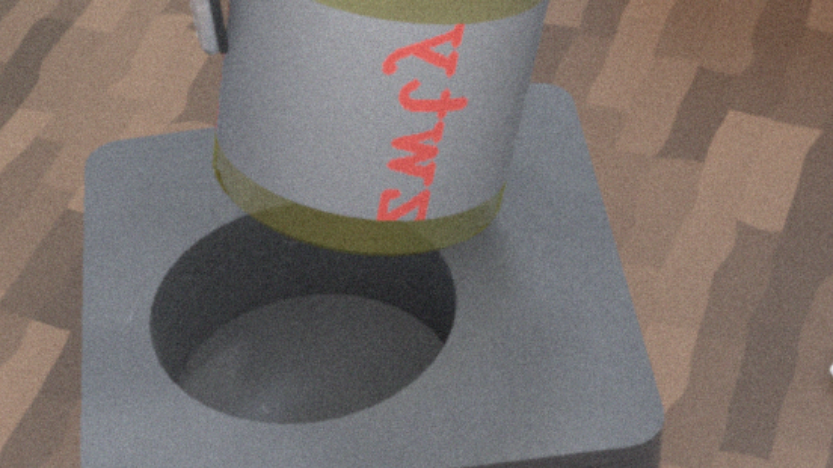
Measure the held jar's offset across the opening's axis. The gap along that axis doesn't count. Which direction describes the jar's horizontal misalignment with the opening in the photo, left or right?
Right
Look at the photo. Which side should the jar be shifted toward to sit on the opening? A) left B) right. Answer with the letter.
A
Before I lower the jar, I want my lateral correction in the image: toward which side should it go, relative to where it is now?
The left.
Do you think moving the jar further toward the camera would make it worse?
No
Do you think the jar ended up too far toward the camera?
No
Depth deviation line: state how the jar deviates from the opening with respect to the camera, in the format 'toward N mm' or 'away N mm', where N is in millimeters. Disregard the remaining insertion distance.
away 22.7 mm
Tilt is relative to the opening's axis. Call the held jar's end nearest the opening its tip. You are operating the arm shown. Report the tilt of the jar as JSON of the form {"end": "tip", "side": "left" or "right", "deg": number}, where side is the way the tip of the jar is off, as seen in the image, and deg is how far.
{"end": "tip", "side": "left", "deg": 14}
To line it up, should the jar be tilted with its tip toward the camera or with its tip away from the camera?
Tilt it 10° with its tip away from the camera.
